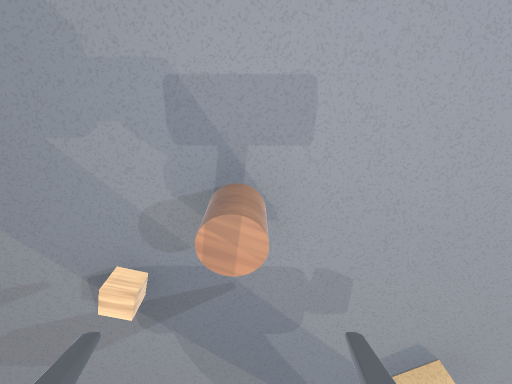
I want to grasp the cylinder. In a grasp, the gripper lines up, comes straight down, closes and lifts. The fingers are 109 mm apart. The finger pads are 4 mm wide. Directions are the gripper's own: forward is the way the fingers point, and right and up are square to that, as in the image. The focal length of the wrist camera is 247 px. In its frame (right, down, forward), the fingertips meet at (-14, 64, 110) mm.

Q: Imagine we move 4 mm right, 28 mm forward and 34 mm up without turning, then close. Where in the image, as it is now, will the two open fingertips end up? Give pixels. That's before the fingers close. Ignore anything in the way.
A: (125, 233) and (345, 234)

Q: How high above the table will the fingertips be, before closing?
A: 26 mm

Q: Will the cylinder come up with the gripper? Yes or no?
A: Yes

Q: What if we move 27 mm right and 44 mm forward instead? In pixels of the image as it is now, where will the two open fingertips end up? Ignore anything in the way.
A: (186, 268) and (364, 268)

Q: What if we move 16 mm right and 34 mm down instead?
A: (148, 382) and (365, 381)

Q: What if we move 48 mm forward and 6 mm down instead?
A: (146, 271) and (318, 272)

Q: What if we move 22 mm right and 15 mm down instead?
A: (155, 356) and (387, 356)

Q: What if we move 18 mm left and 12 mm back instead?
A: (36, 363) and (310, 363)
